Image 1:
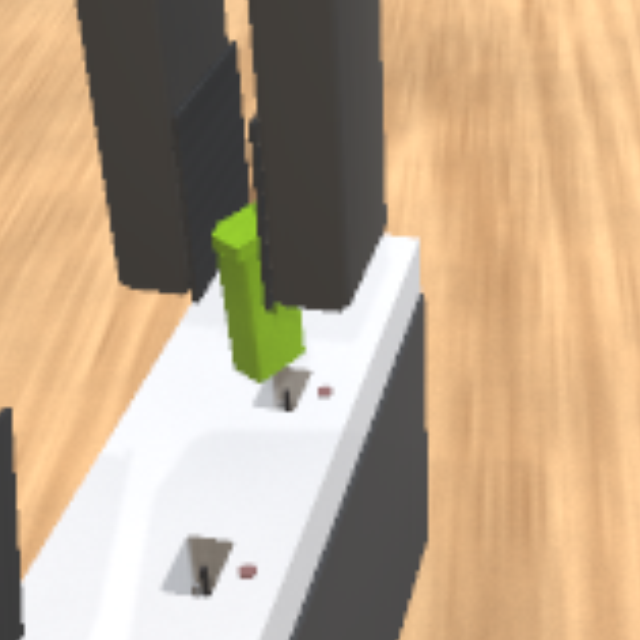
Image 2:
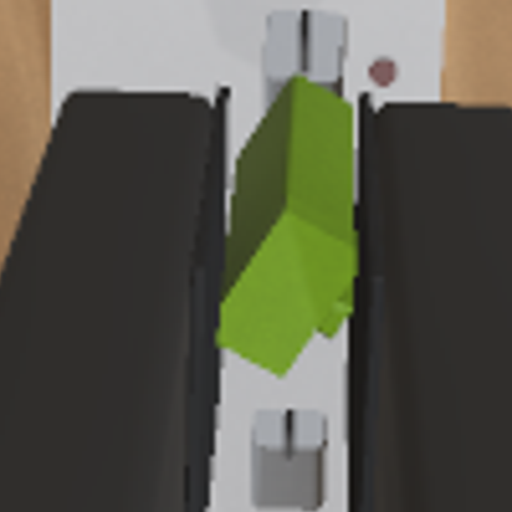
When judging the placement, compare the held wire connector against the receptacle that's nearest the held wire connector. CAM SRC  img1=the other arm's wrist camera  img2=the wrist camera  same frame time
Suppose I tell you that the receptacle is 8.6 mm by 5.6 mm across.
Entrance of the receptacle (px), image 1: (282, 388)
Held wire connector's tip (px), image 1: (270, 361)
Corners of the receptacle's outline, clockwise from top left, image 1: (271, 365), (313, 370), (294, 412), (250, 406)
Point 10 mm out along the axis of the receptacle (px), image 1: (276, 325)
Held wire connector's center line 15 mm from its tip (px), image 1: (257, 264)
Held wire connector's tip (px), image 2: (295, 132)
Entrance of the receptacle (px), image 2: (303, 68)
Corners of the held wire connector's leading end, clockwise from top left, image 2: (293, 69), (357, 104), (296, 194), (233, 160)
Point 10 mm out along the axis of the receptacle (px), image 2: (302, 124)
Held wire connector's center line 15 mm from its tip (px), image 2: (287, 243)
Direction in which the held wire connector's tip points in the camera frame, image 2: [0.02, -0.32, 0.95]
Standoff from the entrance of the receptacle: 6.0 mm
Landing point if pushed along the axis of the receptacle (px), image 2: (296, 98)
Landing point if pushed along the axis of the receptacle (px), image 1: (273, 399)
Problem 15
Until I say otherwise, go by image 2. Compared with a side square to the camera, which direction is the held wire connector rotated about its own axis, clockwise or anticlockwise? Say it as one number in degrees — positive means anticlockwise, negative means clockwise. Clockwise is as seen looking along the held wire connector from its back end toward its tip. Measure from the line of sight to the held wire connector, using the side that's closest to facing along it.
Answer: -27
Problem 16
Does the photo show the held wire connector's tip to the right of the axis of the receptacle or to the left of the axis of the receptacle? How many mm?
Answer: 0.5 mm left
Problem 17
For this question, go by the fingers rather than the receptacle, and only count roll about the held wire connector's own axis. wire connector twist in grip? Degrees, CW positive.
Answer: +29°
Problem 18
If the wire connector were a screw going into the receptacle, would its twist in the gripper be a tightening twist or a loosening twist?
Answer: It would be a tightening twist of 29 degrees.
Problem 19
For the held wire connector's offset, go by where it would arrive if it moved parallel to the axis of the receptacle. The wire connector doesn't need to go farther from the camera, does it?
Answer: No, it doesn't.
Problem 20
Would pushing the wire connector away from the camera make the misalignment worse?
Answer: Yes
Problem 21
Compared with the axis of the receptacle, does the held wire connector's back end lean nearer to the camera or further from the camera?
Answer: Further
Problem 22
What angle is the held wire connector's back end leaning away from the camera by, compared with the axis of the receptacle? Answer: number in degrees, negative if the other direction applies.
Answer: 3
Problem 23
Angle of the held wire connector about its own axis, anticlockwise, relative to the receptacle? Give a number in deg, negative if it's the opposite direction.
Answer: -29
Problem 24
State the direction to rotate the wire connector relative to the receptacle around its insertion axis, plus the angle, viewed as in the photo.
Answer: counterclockwise, 29°
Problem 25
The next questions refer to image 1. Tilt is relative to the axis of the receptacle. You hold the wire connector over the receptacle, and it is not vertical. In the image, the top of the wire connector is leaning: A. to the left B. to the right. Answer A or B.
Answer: A
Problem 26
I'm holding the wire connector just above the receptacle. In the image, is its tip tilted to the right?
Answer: Yes
